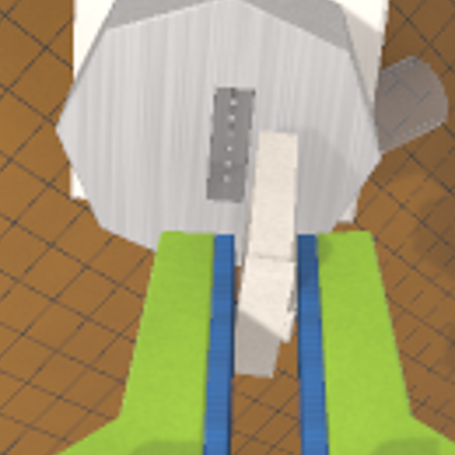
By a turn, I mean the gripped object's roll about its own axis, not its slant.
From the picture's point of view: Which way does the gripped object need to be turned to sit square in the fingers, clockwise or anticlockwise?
Anticlockwise

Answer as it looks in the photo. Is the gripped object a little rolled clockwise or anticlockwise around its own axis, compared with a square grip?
Clockwise

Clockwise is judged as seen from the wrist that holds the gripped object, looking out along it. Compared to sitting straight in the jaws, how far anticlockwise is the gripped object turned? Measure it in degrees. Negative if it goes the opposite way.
-6.9

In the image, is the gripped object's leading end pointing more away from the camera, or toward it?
Away

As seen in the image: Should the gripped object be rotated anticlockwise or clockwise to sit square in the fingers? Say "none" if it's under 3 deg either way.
Anticlockwise
